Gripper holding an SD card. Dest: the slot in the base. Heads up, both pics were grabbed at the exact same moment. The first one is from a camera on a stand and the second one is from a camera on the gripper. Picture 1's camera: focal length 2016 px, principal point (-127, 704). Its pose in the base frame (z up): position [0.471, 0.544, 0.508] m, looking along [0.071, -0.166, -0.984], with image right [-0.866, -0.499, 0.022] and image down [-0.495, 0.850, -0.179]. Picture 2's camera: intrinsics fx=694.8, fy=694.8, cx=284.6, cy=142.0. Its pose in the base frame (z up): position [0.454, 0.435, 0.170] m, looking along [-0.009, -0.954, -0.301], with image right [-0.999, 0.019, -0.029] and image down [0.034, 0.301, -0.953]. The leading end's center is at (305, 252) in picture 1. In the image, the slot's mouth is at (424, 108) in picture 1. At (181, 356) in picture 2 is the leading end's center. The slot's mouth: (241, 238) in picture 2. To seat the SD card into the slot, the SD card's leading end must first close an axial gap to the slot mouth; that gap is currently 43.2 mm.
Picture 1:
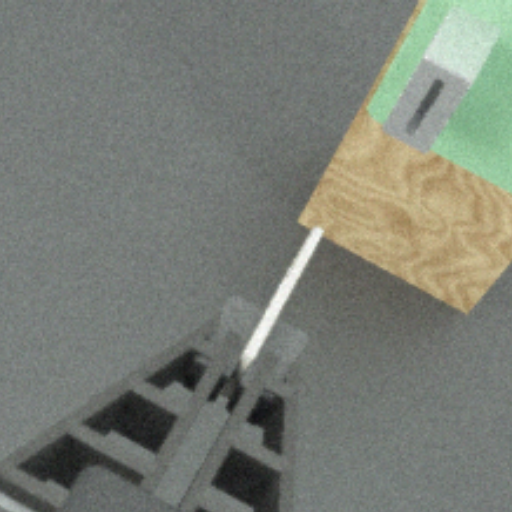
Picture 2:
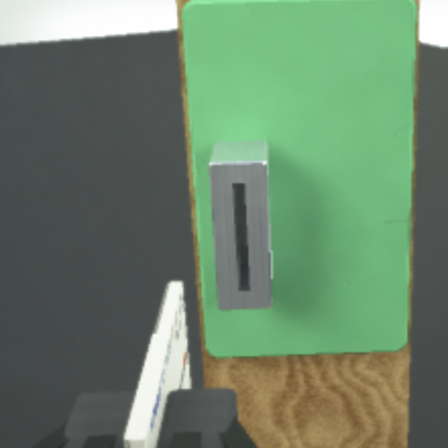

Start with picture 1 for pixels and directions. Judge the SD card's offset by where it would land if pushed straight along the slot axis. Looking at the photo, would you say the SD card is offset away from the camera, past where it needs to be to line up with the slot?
No
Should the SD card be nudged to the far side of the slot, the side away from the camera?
Yes
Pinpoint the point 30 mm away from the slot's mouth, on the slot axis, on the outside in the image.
(360, 221)
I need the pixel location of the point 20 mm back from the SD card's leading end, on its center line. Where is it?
(262, 330)
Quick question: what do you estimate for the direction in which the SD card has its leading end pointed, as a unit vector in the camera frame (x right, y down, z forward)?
[0.49, -0.85, 0.19]
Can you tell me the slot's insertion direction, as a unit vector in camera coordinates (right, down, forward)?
[0.50, -0.85, 0.17]
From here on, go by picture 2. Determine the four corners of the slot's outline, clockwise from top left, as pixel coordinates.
(232, 183), (244, 183), (250, 291), (238, 291)
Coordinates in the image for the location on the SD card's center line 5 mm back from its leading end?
(177, 376)
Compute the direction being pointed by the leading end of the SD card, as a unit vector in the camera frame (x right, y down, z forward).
[-0.03, -0.28, 0.96]
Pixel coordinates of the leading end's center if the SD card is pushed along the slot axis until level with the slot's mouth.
(207, 230)
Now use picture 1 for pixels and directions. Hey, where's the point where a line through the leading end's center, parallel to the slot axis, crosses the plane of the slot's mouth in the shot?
(398, 88)
